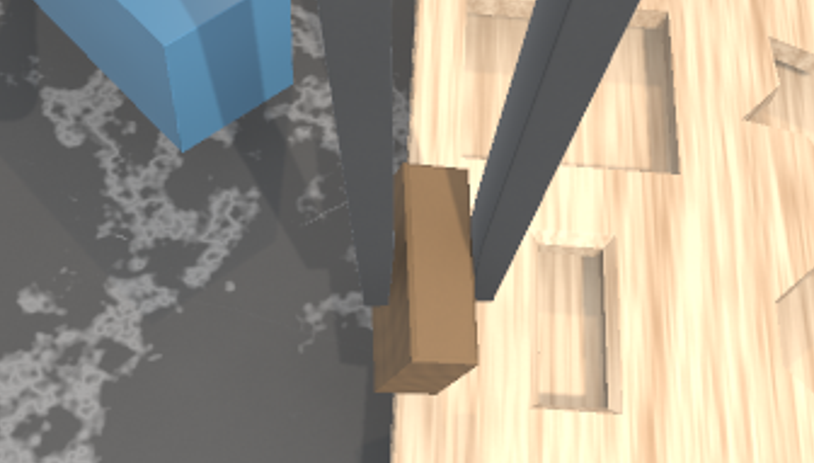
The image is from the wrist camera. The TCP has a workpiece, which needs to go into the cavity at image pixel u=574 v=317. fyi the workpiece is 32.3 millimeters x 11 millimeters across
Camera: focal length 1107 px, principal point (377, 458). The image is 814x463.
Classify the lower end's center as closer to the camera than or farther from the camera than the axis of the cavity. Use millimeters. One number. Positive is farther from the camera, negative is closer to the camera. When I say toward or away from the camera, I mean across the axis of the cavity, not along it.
-9.2

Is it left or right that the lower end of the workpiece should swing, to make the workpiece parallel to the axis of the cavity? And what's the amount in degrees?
16.8 degrees right
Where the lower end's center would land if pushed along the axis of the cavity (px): (398, 318)
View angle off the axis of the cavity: 33.7 degrees
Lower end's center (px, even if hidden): (400, 303)
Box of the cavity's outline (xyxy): [539, 237, 611, 403]
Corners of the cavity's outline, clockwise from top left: (539, 237), (605, 242), (611, 403), (540, 398)
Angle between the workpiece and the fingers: 19.2 degrees
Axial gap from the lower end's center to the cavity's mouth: 4.9 mm
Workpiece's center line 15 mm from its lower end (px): (429, 274)

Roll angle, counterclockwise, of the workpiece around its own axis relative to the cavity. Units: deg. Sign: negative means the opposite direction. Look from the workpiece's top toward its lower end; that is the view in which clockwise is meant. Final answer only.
7.5
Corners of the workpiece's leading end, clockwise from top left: (371, 217), (422, 222), (430, 391), (377, 389)
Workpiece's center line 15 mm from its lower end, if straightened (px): (406, 253)

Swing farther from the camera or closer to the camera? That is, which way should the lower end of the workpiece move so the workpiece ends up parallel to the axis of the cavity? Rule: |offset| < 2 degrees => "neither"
Closer

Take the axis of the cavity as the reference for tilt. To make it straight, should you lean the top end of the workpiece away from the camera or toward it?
away
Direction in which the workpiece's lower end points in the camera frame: [-0.29, 0.18, 0.94]
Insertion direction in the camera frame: [-0.05, 0.41, 0.91]
